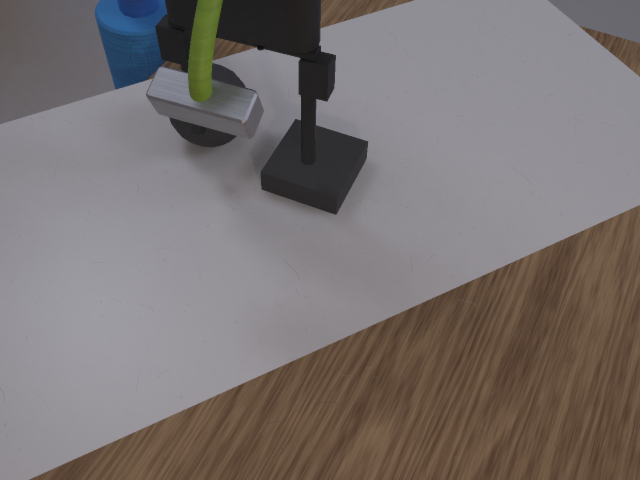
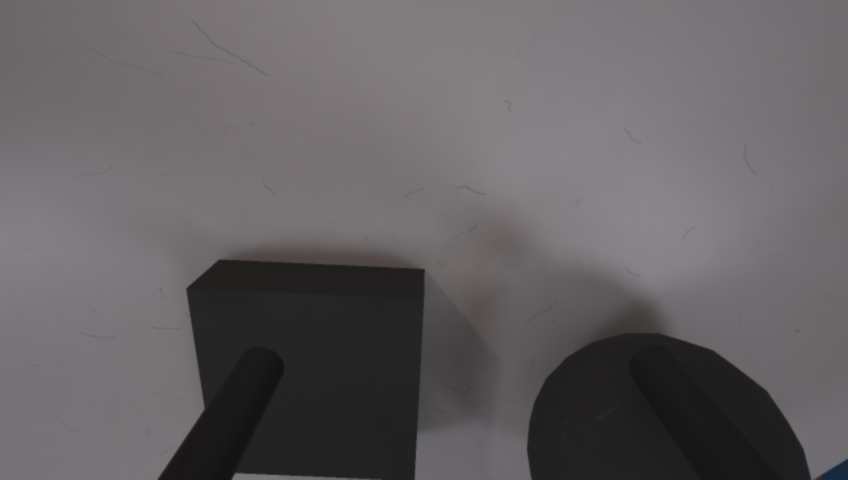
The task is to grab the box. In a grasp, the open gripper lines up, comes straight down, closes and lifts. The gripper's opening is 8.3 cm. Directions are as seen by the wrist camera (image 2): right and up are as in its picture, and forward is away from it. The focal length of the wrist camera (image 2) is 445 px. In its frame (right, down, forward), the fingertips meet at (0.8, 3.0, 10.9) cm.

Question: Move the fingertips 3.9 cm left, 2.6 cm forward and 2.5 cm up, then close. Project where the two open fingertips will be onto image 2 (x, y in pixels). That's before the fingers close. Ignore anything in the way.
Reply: (186, 255) and (458, 253)

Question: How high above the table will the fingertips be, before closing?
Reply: 0.9 cm

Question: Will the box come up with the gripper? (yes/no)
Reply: no

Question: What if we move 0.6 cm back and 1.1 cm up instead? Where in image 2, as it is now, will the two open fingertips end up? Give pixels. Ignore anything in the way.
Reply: (278, 320) and (637, 318)

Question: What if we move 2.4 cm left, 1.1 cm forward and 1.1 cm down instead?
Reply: (209, 389) and (517, 388)

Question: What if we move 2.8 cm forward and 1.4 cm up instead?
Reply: (314, 290) and (584, 288)

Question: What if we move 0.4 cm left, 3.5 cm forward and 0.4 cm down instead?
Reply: (308, 344) and (565, 343)
